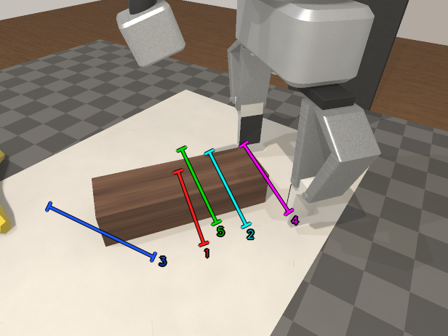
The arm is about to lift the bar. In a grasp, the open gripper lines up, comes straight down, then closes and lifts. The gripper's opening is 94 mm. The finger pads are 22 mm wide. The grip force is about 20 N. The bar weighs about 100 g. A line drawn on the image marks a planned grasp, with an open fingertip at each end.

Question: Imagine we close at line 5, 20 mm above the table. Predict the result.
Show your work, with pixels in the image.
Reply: Open fingertips: [181, 149] and [216, 222]
Way in: clear.
The fingers overlap it by 10 mm from their tips.
Width at the pads: 42 mm
Once gripped, the pads press on it head-on.
Weight: about 100 g
Center of mass: [183, 190], 12 mm horizontally from the middle of where it's gripped
The pads can hold that.
Answer: It's held firmly, and lifts cleanly.
